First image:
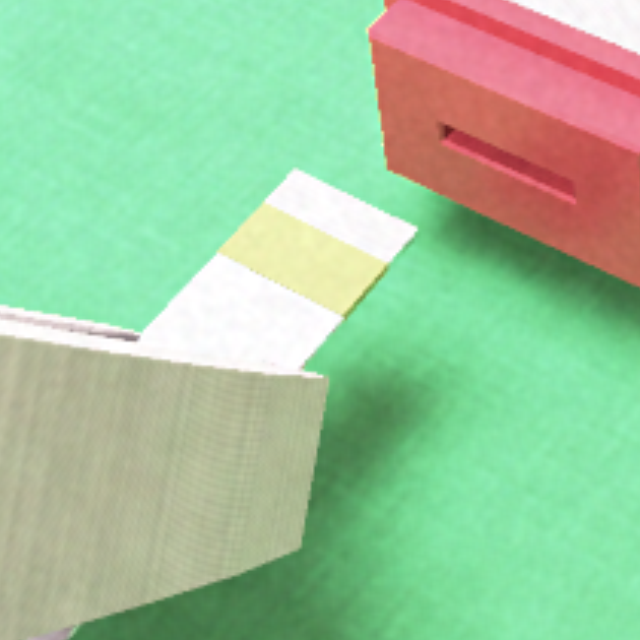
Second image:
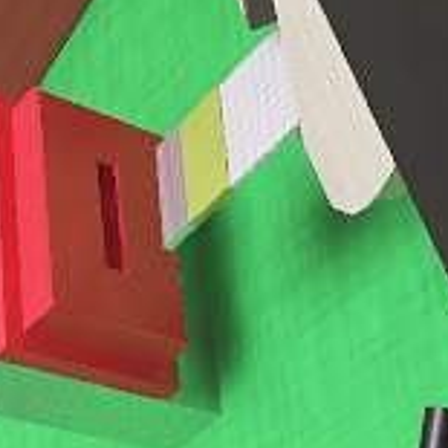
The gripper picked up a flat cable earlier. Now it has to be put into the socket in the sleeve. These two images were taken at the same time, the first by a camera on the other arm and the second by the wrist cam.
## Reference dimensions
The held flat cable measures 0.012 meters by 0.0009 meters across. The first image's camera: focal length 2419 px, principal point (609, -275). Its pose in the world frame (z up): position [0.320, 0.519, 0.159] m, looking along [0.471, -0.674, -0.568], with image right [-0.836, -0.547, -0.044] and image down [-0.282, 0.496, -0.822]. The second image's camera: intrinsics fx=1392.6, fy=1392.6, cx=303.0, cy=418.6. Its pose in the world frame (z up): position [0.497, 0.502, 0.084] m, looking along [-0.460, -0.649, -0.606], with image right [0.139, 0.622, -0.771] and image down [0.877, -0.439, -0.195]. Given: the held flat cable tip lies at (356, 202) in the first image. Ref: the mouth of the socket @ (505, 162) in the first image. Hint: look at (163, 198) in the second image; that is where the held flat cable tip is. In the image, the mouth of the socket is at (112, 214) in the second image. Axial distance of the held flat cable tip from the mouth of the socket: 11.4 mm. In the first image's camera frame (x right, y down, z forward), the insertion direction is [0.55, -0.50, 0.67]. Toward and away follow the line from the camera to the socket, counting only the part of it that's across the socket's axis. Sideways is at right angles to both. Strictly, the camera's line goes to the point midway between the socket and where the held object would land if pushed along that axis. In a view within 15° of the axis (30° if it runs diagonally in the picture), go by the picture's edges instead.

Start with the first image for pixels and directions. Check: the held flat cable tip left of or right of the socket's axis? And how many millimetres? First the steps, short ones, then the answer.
Leading end at (356, 202), socket at (505, 162)
Gap along the axis ≈ 11.4 mm
Pushed straight in, it lands at (440, 116)
Its miss has a component of 78.8 px left
Scale that way ≈ 12.15 px/mm
Offset = 78.8 / 12.15 = 6.5 mm
So: 6.5 mm left
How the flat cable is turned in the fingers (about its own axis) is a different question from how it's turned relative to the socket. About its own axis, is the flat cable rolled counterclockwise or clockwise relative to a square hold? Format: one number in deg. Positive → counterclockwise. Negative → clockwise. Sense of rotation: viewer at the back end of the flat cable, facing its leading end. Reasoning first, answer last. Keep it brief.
Across its leading end, its midline runs from (295, 172) to (418, 232)
Square in the fingers, that would run from (302, 194) to (411, 210)
So it's rolled about 23° clockwise
So: -23
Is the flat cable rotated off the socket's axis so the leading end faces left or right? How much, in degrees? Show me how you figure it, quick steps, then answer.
Leading end at (356, 202)
10 mm back along its center line: (279, 287)
If it were straight, that would be at (275, 283)
The difference has a component of 4.9 px right
At about 13.02 px/mm, that's 4.9 / 13.02 = 0.4 mm
Its back end leans asin(0.4 / 10) = 2° that way, so its leading end points left
So: 2 deg left
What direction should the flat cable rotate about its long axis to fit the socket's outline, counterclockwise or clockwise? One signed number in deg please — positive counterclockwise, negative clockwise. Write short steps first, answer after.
Across its leading end, its midline runs from (295, 172) to (418, 232)
Matched to the socket, that would run from (296, 175) to (417, 229)
So it's rolled about 3° clockwise
So: 3
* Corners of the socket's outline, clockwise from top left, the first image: (440, 124), (571, 183), (573, 200), (442, 141)
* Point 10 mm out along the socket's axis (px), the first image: (433, 239)
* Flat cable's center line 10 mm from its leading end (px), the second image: (227, 136)
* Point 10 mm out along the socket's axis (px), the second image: (166, 159)
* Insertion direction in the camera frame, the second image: [-0.62, 0.44, 0.65]
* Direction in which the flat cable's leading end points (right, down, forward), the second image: [-0.63, 0.46, 0.62]
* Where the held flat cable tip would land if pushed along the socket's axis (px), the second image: (99, 260)
